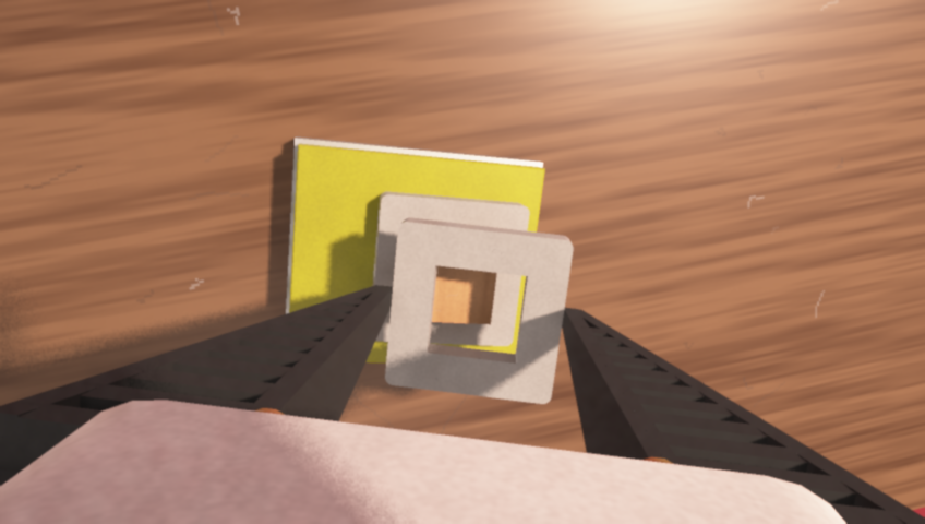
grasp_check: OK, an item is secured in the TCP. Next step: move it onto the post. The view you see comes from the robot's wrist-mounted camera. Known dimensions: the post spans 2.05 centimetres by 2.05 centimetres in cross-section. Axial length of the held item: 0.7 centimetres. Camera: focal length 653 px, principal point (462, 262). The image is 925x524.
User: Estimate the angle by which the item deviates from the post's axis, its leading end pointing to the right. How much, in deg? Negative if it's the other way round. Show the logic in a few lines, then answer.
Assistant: Leading end at (477, 307)
10 mm back along its center line: (475, 319)
If it were straight, that would be at (485, 320)
The difference has a component of 9.7 px to the left
At about 4.18 px/mm, that's 9.7 / 4.18 = 2.3 mm
Its tail end leans asin(2.3 / 10) = 13° that way, so its leading end points to the right
So: 13
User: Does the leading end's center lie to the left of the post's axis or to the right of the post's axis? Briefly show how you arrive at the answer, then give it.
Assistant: Leading end at (477, 307), post at (457, 285)
Gap along the axis ≈ 8.9 mm
Pushed straight on, it lands at (470, 297)
Its miss has a component of 13.3 px to the right
Scale that way ≈ 3.77 px/mm
Offset = 13.3 / 3.77 = 3.5 mm
So: Right
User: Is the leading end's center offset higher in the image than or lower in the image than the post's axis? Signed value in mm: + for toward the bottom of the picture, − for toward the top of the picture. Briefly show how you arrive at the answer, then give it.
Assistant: Leading end at (477, 307), post at (457, 285)
Gap along the axis ≈ 8.9 mm
Pushed straight on, it lands at (470, 297)
Its miss has a component of 12.4 px toward the bottom of the picture
Scale that way ≈ 3.68 px/mm
Offset = 12.4 / 3.68 = 3.4 mm
So: 3.4
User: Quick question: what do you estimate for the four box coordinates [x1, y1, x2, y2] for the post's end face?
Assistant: [414, 244, 500, 324]
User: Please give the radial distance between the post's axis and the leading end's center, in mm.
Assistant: 4.9 mm
